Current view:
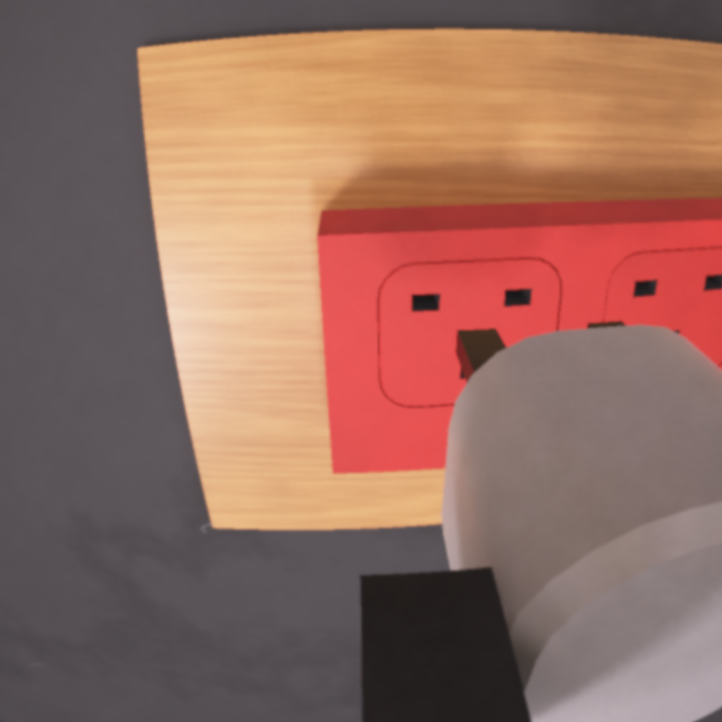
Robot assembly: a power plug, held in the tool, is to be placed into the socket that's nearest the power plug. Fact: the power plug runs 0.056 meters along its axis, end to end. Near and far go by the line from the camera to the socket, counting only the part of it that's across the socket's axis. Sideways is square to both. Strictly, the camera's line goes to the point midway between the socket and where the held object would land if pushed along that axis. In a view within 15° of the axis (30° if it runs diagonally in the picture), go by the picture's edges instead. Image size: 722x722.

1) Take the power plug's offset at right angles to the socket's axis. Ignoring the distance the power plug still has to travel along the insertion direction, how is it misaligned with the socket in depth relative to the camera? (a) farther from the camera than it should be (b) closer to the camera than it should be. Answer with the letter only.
b

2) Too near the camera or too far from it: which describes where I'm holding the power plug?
Too near the camera.

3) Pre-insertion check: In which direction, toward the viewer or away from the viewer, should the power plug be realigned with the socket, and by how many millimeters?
Away from the viewer, 9.3 mm

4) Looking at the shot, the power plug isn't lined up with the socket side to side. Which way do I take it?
Left

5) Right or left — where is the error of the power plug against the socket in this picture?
Right

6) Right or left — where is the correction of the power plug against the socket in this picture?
Left
